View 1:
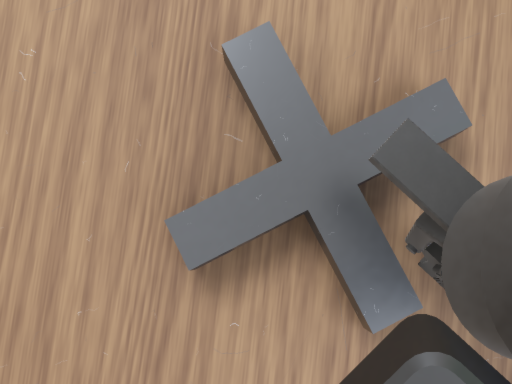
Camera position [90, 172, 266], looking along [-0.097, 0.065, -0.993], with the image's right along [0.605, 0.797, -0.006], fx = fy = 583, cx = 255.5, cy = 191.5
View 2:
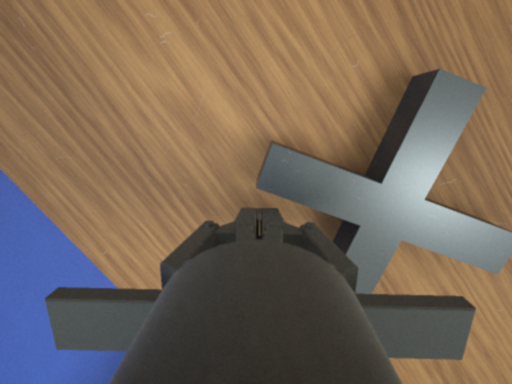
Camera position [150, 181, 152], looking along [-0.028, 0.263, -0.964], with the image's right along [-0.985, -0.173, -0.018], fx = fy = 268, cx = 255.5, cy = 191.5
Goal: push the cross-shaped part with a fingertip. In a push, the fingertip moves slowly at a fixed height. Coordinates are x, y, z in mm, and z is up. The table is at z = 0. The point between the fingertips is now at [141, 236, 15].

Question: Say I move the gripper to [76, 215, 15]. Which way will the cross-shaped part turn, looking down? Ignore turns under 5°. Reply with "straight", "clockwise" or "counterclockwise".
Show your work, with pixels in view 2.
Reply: The push goes from [259, 223] to [384, 208].
In view 2, it goes mostly right.
The center of mass is at [382, 206].
The push's line passes through the center of mass.
Pushing right, through the center of mass, slides it with almost no turn.
Answer: straight
